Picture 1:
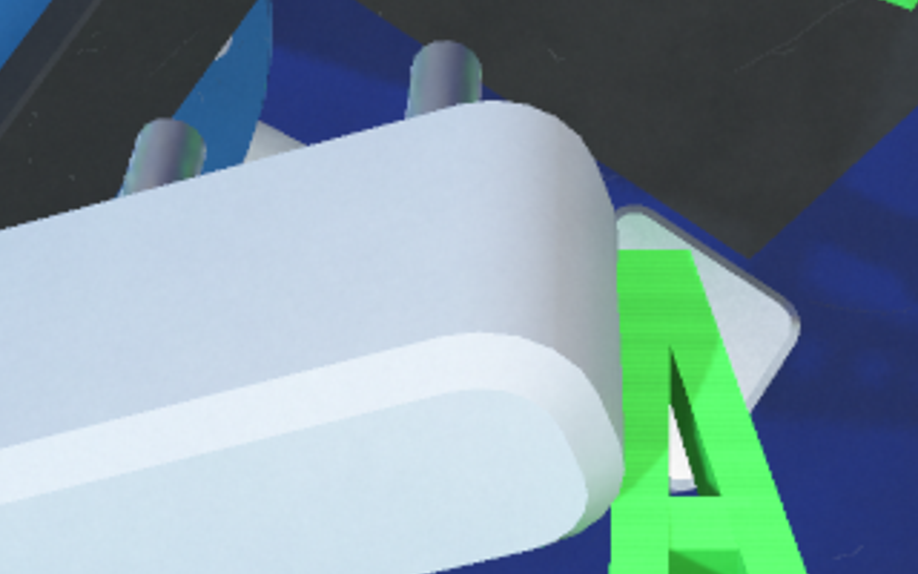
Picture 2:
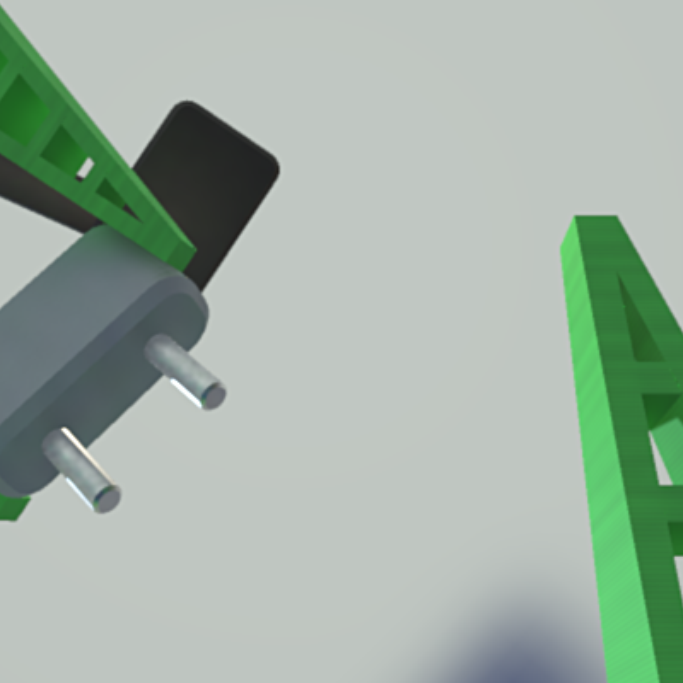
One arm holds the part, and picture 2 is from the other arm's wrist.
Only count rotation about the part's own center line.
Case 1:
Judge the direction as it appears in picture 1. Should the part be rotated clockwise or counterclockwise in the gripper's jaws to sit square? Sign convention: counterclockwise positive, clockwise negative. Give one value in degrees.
-16
